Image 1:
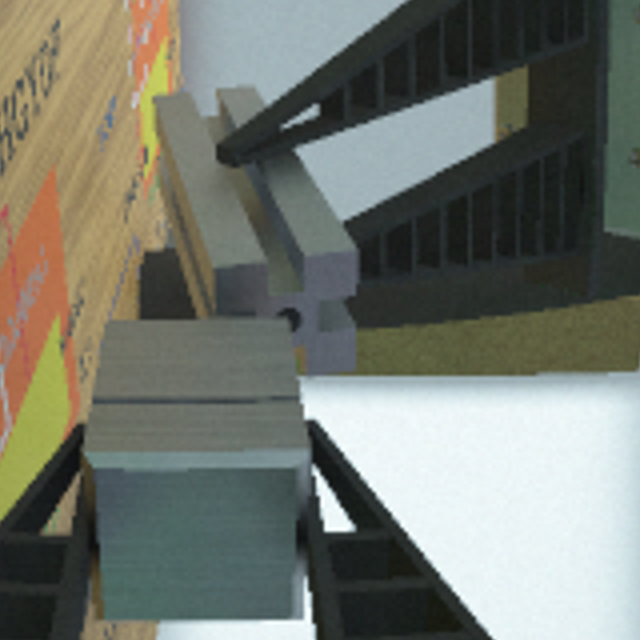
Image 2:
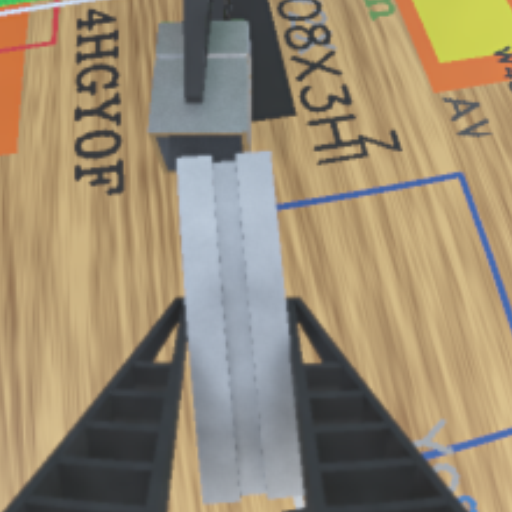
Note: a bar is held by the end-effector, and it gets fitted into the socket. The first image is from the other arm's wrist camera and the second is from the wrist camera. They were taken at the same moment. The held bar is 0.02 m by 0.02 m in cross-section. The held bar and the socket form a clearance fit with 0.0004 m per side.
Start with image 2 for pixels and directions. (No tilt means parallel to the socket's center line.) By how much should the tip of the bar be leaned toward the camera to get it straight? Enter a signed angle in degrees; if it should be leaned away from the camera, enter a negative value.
-8°
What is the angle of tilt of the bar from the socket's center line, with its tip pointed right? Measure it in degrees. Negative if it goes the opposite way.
-6
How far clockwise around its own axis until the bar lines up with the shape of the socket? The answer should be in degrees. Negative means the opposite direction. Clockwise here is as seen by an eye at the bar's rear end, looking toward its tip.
-3
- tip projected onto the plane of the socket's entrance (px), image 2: x=225, y=130
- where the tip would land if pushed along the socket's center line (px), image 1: x=292, y=351
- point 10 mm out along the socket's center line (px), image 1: x=197, y=363
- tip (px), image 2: x=224, y=167
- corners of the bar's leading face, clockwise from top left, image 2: x=176, y=157, x=270, y=151, x=266, y=175, x=184, y=181
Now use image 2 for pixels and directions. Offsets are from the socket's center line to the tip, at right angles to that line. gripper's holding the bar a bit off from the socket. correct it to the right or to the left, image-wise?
to the left
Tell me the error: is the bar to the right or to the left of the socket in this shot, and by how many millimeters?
To the right, 5.4 millimeters
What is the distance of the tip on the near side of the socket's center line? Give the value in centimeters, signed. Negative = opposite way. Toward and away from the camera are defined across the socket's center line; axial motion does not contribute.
1.31
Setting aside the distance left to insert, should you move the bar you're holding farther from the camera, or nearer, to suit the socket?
Farther
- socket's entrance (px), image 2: x=202, y=154
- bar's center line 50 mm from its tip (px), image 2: x=243, y=390
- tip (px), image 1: x=287, y=321
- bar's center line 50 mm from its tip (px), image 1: x=225, y=182
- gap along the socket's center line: 0.94 cm
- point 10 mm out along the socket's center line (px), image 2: x=200, y=191
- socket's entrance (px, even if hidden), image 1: x=197, y=397
